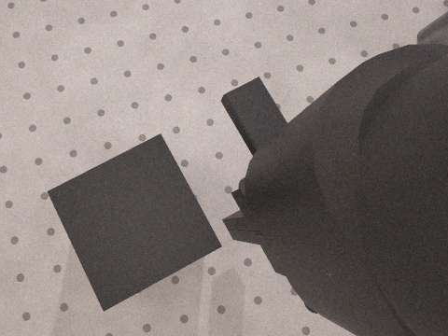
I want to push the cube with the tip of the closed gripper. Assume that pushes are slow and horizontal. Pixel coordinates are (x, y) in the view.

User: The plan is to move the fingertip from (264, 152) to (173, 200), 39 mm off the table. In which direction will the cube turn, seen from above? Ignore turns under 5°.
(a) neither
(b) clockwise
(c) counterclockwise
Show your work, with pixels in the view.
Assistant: In the view, it goes mostly left.
The center of mass is at (138, 219).
The push's line passes through the center of mass.
Pushing left, through the center of mass, slides it with almost no turn.
Answer: a
